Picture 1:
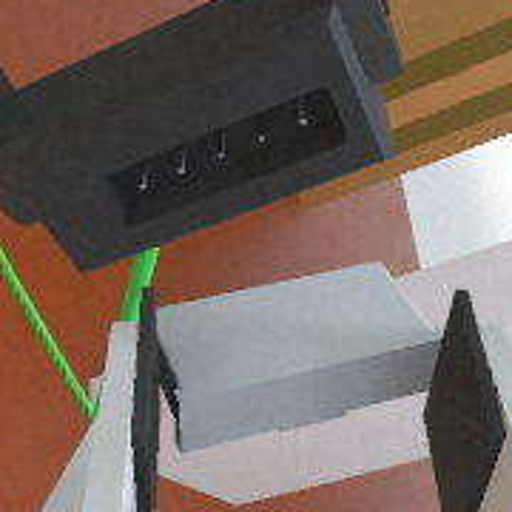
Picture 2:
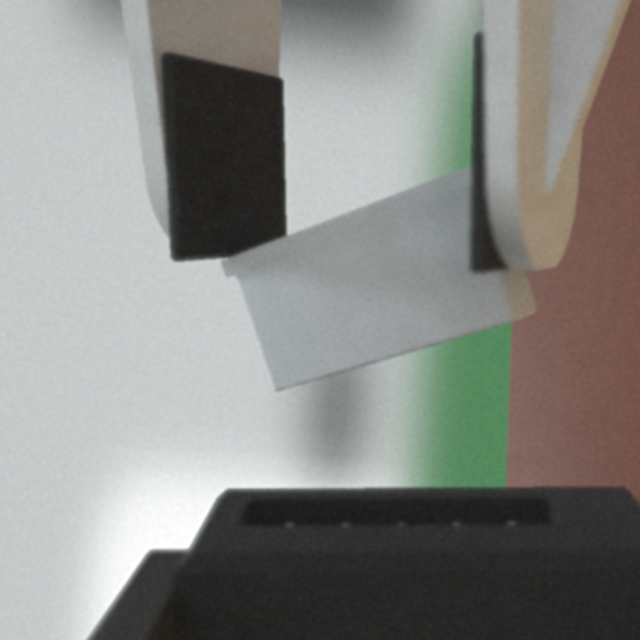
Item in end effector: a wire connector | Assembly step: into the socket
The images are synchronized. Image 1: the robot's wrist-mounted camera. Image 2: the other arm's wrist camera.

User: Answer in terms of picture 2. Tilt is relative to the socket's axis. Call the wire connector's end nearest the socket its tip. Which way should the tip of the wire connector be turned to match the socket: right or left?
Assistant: Left

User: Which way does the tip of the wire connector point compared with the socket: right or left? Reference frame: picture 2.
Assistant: Right

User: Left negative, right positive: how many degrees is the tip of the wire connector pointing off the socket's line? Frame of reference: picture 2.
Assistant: 18°

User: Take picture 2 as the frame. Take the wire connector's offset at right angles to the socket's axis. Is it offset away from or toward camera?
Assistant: Away

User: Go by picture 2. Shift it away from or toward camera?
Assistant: Toward

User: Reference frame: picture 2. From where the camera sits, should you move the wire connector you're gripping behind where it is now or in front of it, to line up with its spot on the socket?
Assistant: In front

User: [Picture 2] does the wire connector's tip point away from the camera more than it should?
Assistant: no

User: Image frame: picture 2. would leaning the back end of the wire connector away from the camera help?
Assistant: no

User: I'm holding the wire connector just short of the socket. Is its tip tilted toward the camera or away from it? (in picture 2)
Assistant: Toward the camera.
